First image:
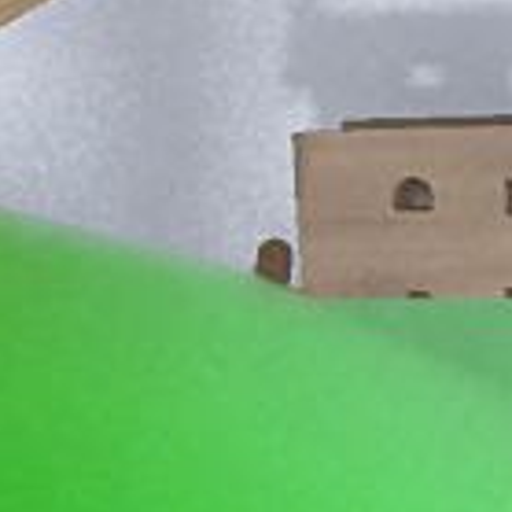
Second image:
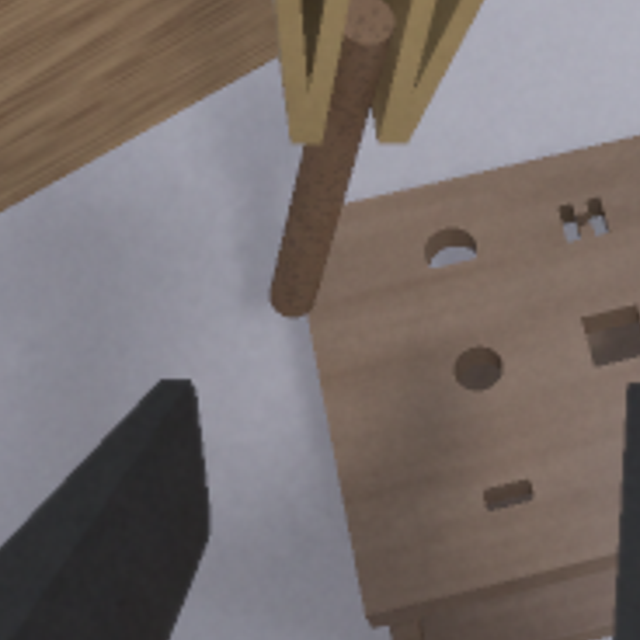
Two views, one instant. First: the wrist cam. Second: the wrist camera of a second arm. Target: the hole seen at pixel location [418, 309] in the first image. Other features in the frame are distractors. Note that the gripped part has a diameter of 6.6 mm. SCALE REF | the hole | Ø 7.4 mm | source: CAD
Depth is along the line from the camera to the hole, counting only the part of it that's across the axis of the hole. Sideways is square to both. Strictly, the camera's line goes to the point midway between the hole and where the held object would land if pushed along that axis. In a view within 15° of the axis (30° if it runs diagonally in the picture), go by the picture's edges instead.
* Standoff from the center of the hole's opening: 11 mm
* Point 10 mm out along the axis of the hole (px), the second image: (469, 337)
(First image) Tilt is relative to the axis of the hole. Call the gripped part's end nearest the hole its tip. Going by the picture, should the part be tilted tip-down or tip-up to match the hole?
tip-down
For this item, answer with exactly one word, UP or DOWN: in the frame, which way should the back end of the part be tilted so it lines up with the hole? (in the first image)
UP
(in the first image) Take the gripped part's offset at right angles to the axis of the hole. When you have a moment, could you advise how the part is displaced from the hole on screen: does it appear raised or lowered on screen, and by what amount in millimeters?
Raised, 22 mm
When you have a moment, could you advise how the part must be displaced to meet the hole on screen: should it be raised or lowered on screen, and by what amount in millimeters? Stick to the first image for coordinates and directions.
Lowered, 22 mm
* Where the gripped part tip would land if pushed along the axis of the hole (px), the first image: (297, 245)
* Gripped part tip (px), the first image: (275, 255)
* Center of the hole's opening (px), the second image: (478, 368)
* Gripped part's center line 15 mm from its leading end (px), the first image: (271, 279)
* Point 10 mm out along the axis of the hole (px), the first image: (403, 320)
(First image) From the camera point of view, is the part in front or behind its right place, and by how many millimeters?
Behind, 14 mm
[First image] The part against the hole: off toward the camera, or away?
away
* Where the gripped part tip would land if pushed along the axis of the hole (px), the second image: (308, 334)
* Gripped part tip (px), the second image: (292, 297)
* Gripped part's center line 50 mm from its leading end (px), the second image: (339, 114)
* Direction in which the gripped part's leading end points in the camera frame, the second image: [-0.29, 0.39, 0.88]
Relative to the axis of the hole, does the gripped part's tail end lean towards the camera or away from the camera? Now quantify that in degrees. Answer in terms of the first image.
Towards, 12°
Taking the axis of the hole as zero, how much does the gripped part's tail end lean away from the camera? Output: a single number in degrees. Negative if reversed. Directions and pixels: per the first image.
-12
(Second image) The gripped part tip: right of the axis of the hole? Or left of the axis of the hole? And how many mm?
Left, 22 mm
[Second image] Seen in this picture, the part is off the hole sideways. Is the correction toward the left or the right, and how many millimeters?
Toward the right, 22 mm
